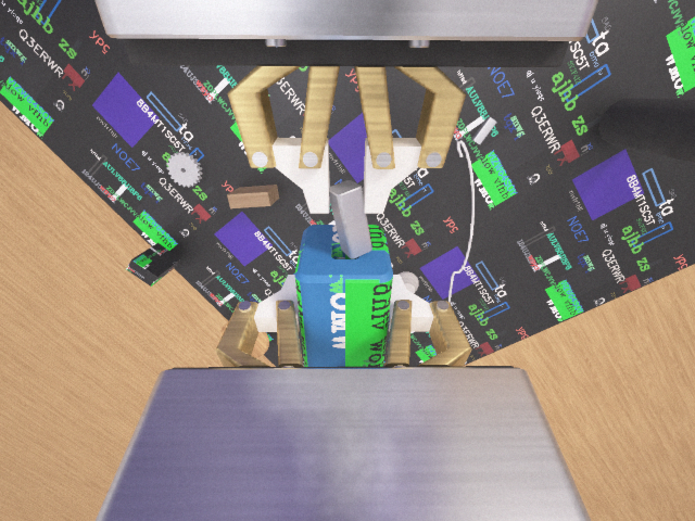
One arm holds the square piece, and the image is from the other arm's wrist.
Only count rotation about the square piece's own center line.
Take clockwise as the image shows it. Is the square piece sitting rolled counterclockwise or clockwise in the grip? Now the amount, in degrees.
counterclockwise, 27°
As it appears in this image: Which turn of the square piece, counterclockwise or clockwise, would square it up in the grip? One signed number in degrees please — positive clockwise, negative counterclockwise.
27
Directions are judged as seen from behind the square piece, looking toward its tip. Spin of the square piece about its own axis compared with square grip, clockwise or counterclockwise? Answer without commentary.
counterclockwise
